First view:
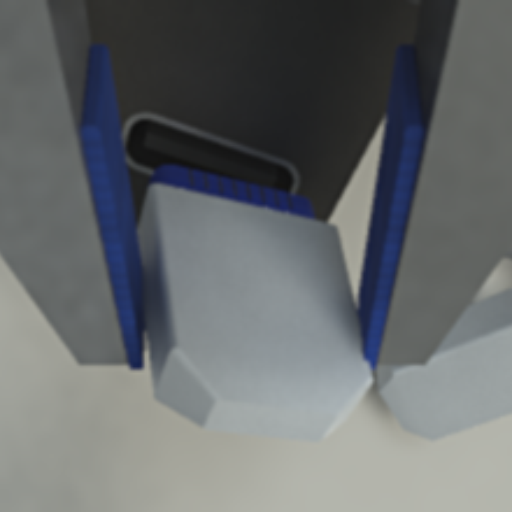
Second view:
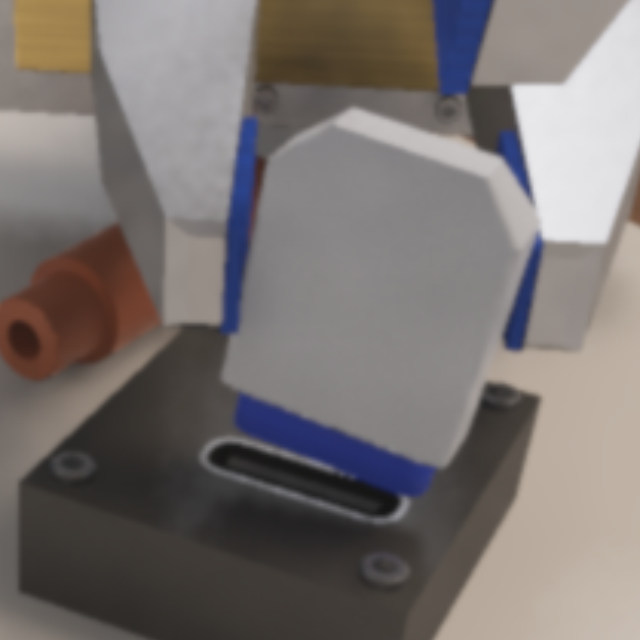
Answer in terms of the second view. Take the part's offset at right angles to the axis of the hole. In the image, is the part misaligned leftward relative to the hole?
No

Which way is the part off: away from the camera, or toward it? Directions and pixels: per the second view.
toward

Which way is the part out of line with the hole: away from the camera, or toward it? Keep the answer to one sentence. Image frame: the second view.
It is out of line toward the camera.

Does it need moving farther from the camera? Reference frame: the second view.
Yes.

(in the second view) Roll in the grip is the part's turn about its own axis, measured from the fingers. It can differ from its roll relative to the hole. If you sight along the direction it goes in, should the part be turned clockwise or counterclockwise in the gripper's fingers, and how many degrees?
Counterclockwise, 20.6 degrees

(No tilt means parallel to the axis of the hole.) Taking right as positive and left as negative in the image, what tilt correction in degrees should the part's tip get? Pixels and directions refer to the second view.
5.9°
